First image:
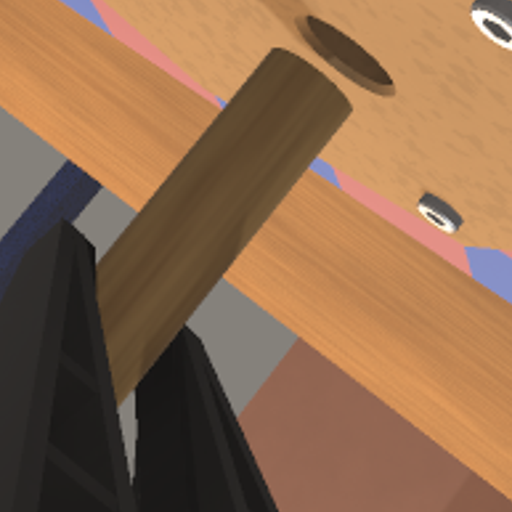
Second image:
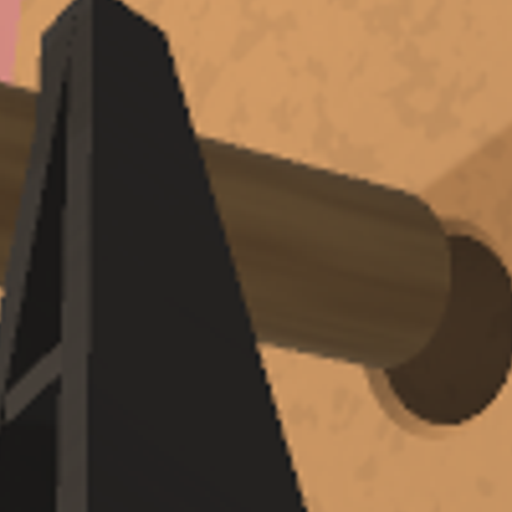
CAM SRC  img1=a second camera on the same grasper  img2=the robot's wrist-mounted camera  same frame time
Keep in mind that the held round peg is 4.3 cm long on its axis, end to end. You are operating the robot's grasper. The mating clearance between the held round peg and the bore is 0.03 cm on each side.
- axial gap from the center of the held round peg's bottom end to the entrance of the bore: 2.8 mm
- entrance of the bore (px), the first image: (344, 56)
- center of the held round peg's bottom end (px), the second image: (385, 277)
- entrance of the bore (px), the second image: (439, 326)
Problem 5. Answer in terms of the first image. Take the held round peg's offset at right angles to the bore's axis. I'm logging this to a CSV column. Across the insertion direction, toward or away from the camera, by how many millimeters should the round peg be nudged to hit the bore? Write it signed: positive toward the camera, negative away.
2.1
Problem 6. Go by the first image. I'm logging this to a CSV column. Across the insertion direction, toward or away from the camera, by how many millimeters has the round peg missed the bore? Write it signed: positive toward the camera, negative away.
-2.1
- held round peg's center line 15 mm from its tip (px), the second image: (170, 225)
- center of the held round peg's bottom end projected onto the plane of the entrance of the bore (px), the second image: (421, 286)
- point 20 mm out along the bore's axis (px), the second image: (152, 259)
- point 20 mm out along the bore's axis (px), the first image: (187, 252)
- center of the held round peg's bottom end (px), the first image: (311, 80)
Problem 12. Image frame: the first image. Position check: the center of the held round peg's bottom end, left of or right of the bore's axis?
left
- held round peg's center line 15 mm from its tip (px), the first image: (195, 225)
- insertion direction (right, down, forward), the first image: [0.62, -0.75, 0.24]
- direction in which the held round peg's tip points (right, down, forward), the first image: [0.62, -0.75, 0.24]
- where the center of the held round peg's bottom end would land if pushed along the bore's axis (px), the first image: (332, 54)
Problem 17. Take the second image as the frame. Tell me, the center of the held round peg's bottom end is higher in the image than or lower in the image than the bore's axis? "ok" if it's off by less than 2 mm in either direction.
ok
